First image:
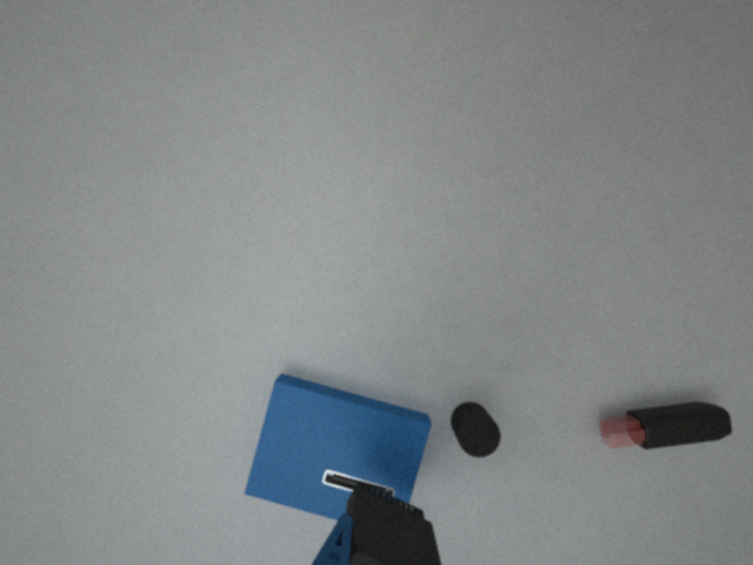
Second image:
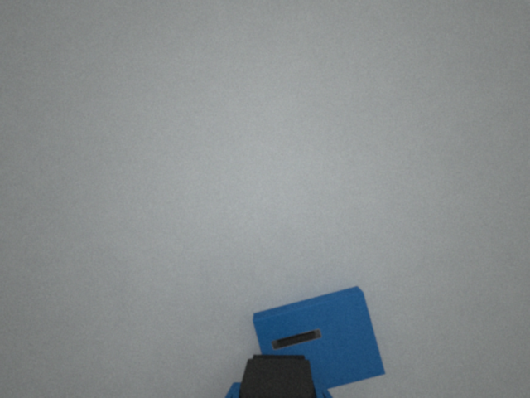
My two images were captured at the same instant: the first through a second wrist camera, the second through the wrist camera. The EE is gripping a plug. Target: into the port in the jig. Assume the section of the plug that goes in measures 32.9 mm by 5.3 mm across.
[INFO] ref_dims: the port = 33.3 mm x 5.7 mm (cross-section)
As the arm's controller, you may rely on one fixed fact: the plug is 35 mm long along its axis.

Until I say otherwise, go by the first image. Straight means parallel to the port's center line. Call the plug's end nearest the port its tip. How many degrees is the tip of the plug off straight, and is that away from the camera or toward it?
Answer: 6°, toward the camera
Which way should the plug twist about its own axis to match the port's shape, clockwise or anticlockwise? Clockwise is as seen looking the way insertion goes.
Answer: Anticlockwise
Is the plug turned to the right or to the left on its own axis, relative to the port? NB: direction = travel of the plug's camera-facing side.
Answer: Right
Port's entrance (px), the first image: (358,486)
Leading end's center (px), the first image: (388,499)
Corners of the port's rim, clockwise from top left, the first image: (326,470), (394,489), (390,501), (323,482)
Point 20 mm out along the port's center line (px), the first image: (355,516)
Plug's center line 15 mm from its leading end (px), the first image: (391,528)
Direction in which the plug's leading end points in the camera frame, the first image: [-0.03, -0.12, 0.99]
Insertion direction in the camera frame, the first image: [0.01, -0.02, 1.00]
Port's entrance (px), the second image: (296,339)
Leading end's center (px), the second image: (278,358)
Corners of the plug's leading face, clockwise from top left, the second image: (253,354), (304,354), (305,363), (253,362)
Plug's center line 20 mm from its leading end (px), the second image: (277,381)
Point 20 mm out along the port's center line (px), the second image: (300,360)
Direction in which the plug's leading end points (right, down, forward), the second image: [0.10, 0.06, 0.99]
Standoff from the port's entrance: 9.1 mm
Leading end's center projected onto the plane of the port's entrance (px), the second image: (278,349)
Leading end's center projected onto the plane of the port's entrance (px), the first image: (388,486)
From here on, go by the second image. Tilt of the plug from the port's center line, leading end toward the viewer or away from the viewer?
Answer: Away
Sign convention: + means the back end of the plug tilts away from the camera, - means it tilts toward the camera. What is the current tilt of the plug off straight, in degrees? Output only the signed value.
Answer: -4
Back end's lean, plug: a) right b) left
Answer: b
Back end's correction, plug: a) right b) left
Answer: a
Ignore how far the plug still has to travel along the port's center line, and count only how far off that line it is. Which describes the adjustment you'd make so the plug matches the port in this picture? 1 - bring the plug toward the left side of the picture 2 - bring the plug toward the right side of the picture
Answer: 2
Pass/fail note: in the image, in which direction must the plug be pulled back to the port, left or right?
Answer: Right
